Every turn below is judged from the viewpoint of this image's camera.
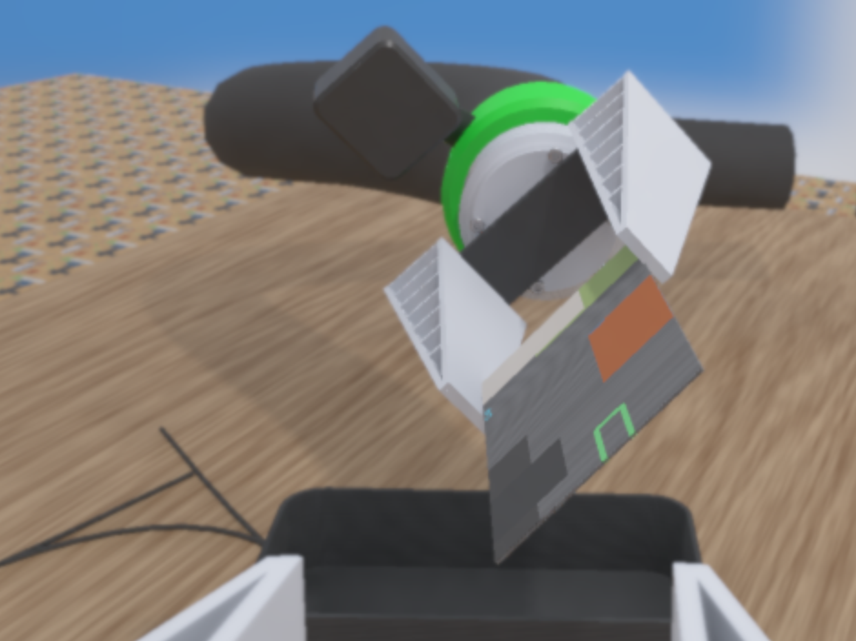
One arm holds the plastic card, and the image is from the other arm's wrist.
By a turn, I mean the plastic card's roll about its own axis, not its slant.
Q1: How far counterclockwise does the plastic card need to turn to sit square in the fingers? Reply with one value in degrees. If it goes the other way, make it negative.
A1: -2.3
